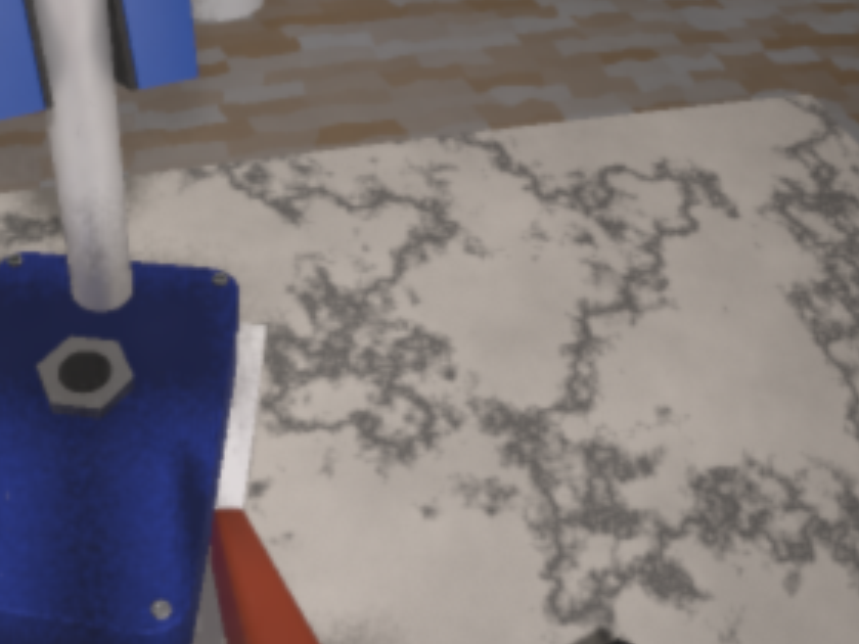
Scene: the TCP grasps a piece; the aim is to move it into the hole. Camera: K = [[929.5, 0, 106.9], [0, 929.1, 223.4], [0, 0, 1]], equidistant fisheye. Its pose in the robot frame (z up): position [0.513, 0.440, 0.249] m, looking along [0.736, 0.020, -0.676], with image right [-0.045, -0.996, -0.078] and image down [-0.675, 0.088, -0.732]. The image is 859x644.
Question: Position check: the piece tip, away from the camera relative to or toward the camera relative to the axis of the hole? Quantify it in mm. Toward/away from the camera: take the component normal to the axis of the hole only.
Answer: toward, 12 mm
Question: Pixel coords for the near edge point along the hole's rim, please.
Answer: [87, 393]
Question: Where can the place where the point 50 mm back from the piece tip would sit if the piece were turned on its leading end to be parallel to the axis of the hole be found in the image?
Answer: [76, 72]
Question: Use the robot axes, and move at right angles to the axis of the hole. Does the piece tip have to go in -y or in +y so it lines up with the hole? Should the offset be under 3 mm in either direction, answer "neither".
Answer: +y
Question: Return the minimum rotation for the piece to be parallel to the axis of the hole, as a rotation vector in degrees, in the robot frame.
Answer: [0, 0, 0]
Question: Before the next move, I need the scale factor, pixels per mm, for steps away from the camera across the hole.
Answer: 3.3
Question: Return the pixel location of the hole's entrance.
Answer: [84, 371]
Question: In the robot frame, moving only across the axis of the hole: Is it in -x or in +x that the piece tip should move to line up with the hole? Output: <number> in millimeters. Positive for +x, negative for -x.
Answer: 11
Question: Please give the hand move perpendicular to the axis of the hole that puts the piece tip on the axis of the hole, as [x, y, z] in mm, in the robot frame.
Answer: [11.3, 7.0, 0.0]
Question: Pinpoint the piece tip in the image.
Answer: [102, 288]
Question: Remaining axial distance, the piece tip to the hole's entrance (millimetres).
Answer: 39 mm
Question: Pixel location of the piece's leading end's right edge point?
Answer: [132, 284]
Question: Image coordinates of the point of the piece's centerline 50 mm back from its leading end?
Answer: [76, 72]
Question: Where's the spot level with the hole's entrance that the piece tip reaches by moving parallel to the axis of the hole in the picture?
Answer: [116, 407]
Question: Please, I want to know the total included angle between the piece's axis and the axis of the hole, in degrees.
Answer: 0°
